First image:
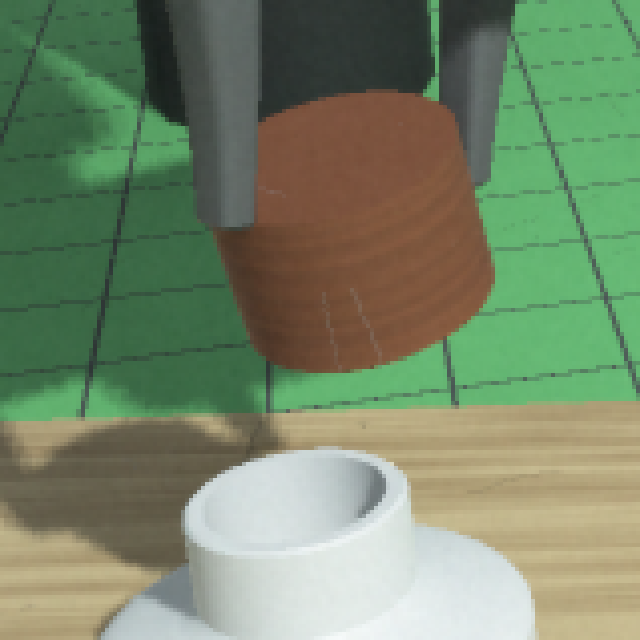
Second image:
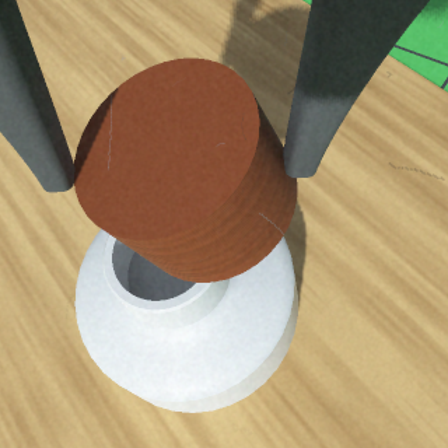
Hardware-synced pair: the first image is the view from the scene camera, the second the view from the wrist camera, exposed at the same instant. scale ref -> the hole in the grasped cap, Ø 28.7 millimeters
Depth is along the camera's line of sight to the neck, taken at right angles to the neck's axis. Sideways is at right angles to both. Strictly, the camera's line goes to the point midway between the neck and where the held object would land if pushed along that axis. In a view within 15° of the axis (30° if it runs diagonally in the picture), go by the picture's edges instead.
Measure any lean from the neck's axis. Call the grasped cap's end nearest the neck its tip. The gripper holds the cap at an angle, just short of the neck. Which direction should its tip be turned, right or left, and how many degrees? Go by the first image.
Left, 8 degrees

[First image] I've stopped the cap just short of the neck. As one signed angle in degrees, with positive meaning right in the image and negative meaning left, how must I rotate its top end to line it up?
8°

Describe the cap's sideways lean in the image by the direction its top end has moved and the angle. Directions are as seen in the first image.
Left, 8°

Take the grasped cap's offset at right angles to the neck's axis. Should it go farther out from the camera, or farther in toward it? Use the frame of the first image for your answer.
Farther in toward the camera, 9.4 mm.

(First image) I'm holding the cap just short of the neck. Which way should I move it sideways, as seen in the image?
Left.

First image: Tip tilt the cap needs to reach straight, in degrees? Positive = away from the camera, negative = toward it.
-8°

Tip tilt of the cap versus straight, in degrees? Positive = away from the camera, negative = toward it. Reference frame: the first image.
+8°
